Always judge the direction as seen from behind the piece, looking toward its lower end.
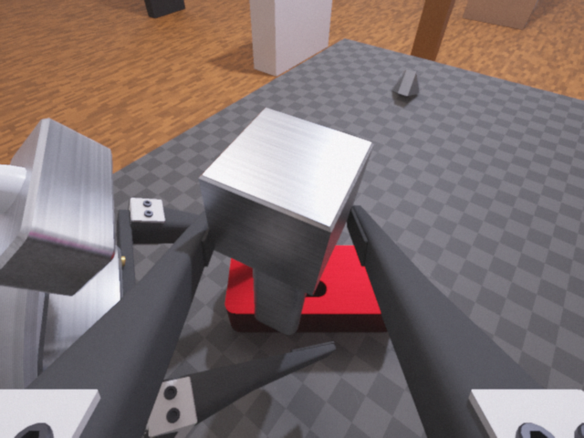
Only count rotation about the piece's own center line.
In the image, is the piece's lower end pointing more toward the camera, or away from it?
away
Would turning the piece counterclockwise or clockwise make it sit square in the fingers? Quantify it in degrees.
counterclockwise, 25.6 degrees
